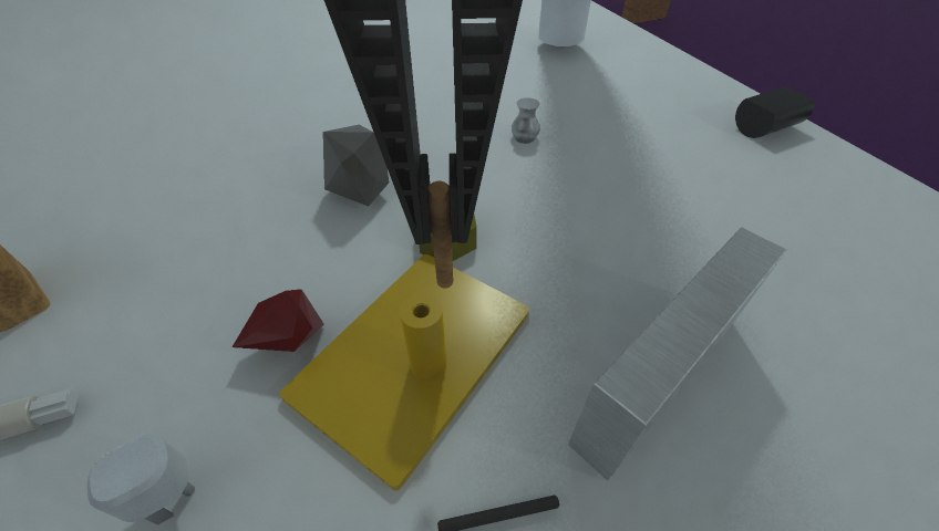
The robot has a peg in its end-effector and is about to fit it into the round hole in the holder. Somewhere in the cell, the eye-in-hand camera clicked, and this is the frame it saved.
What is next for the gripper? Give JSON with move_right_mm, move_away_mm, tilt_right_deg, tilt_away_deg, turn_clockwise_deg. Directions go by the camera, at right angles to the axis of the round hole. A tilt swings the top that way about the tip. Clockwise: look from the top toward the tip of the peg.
{"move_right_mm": -11.7, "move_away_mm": 2.5, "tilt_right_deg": 1, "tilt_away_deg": 11, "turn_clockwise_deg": 0}
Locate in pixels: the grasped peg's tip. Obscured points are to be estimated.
[445, 281]
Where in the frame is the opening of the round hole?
[421, 310]
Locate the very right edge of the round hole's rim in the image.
[428, 309]
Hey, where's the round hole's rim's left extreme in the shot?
[413, 311]
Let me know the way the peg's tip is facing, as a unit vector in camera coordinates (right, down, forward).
[-0.01, 0.52, 0.86]
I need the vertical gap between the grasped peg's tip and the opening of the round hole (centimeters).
2.14
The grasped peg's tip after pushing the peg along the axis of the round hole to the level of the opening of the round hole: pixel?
[447, 312]
